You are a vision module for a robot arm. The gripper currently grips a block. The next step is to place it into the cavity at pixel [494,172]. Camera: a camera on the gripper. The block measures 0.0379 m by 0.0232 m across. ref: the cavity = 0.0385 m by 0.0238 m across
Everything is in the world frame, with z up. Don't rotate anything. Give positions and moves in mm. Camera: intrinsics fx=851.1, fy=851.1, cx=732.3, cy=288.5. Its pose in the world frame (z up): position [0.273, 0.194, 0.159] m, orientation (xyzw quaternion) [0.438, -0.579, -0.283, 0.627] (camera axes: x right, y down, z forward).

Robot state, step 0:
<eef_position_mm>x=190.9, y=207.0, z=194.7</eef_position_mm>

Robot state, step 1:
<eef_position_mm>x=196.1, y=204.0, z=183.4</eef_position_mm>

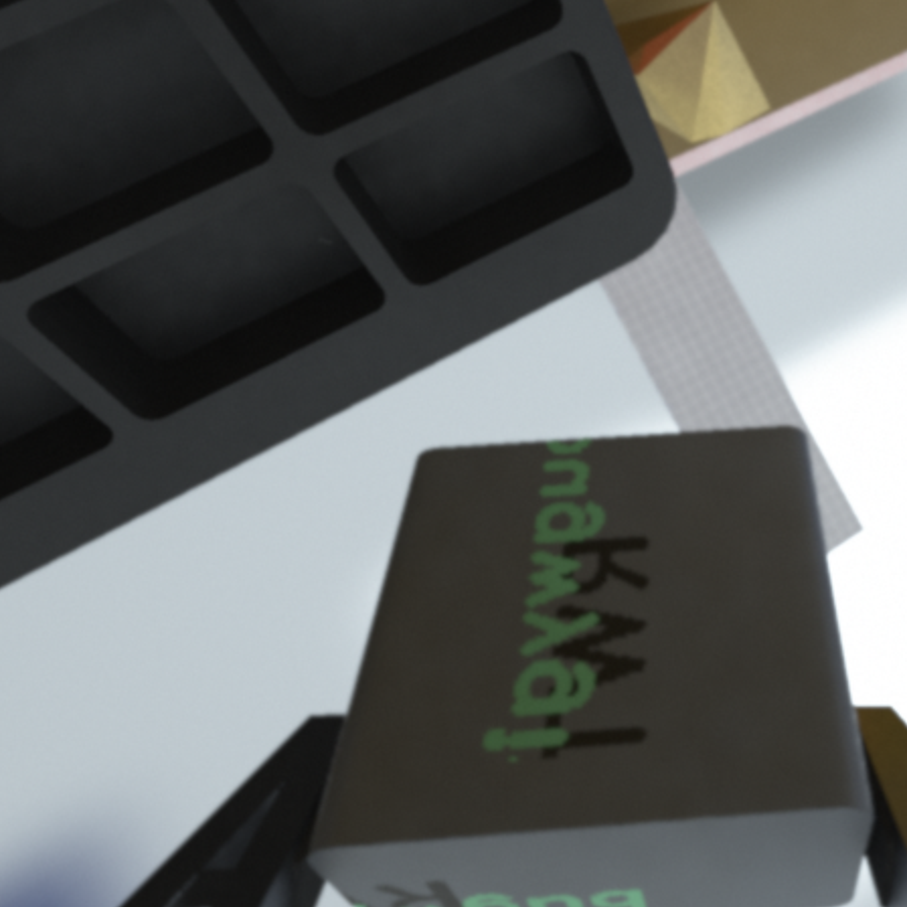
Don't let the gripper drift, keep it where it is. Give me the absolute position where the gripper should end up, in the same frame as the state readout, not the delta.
x=196.1, y=204.0, z=183.4

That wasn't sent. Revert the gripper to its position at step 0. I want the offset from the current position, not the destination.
x=-5.2, y=3.0, z=11.3

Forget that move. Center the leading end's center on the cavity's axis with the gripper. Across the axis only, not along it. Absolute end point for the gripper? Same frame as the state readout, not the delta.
x=204.8, y=201.4, z=174.0
